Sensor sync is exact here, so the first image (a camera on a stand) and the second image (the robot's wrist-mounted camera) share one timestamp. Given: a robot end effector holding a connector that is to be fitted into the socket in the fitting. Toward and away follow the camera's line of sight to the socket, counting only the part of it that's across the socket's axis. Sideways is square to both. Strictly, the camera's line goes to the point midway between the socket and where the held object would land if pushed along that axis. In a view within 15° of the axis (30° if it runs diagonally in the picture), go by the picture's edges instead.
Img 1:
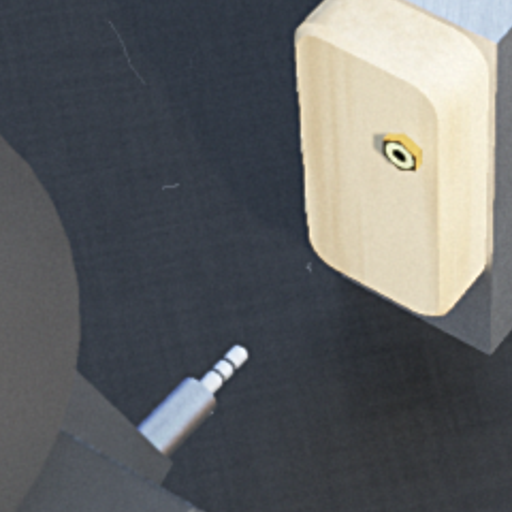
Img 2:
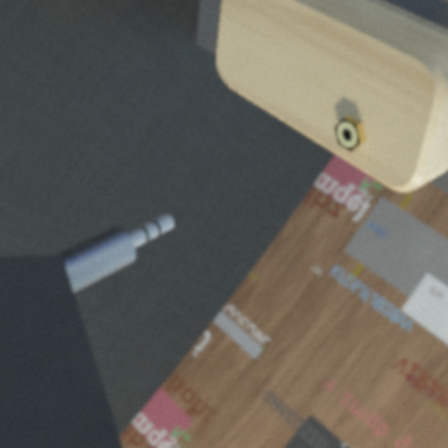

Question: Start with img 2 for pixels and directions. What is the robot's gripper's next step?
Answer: Swing the connector's back end 4° up in the image and 4° away from the camera, pivoting on its tip. Shift the connector 2.3 mm up in the image and 2.0 mm towards the camera. Then push it straight in.
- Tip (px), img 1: (241, 351)
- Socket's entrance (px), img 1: (399, 155)
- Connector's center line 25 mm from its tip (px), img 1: (163, 431)
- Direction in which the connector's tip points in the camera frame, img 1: [0.51, -0.57, 0.64]
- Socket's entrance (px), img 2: (347, 134)
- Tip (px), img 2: (170, 220)
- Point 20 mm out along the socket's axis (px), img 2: (296, 156)
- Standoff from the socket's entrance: 60.0 mm
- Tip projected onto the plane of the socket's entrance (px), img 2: (345, 144)
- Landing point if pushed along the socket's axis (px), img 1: (411, 161)
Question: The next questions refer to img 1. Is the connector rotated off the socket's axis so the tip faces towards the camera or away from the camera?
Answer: Away
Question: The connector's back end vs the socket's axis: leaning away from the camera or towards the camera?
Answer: Towards
